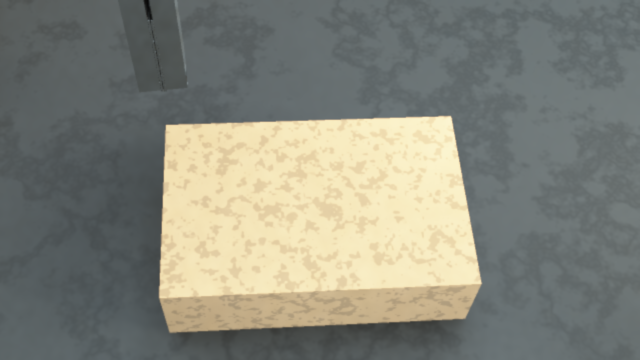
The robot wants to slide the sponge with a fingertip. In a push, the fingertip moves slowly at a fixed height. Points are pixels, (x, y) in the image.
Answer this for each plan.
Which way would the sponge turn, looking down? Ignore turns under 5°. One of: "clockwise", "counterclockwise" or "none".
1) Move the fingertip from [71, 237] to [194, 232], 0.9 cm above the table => none
